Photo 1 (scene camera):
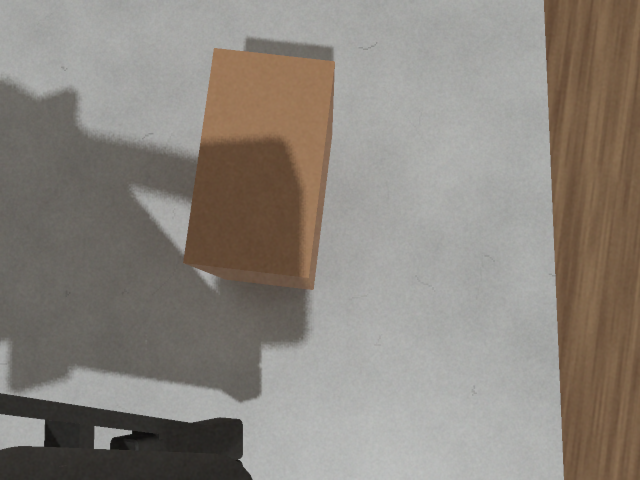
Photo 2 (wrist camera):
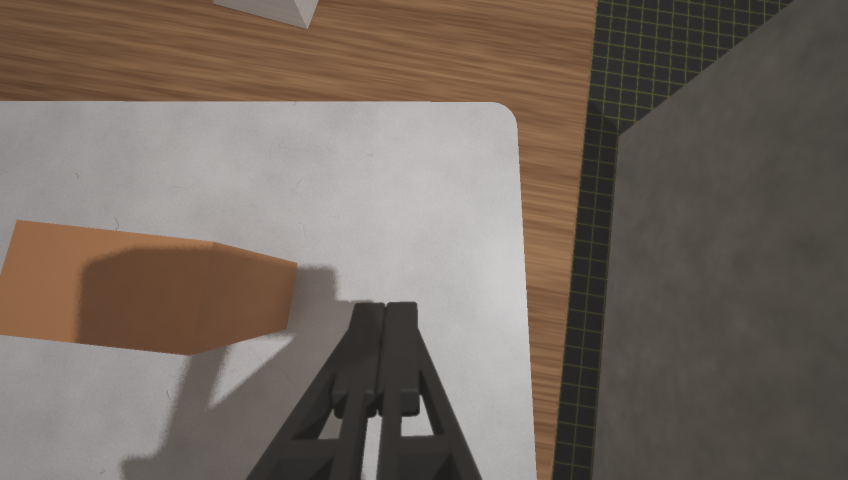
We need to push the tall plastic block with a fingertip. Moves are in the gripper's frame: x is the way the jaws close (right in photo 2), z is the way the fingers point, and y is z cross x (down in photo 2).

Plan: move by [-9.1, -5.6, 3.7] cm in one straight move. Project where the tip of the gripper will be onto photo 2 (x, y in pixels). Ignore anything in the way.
[122, 123]

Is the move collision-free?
No

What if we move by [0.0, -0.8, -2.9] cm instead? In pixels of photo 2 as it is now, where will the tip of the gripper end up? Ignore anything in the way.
[376, 359]

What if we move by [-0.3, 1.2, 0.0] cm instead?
[379, 343]

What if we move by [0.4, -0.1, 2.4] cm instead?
[402, 273]

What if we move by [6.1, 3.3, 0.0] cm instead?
[557, 382]

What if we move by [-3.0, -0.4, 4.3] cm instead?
[323, 245]

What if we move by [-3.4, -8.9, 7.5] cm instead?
[305, 27]
